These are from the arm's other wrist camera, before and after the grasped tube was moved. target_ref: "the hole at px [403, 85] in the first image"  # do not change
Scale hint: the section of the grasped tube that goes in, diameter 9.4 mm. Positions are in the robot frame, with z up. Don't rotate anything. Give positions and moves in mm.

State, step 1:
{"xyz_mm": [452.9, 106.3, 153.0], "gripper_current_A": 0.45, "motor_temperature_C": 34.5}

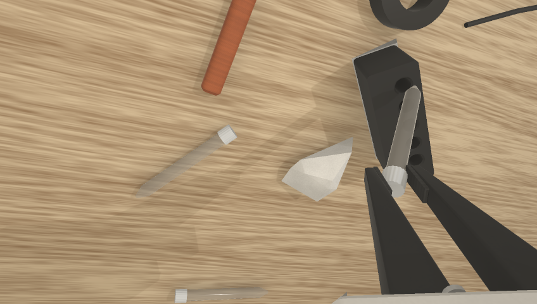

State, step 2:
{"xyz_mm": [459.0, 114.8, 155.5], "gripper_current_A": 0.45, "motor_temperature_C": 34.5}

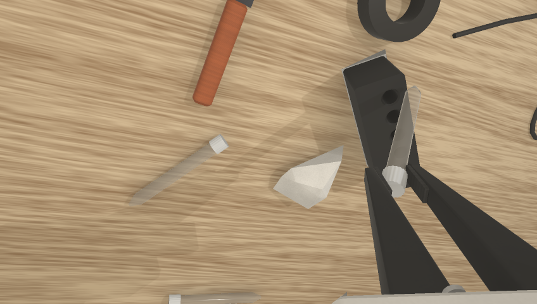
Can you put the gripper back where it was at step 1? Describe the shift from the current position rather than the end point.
[-6.1, -8.5, -2.5]
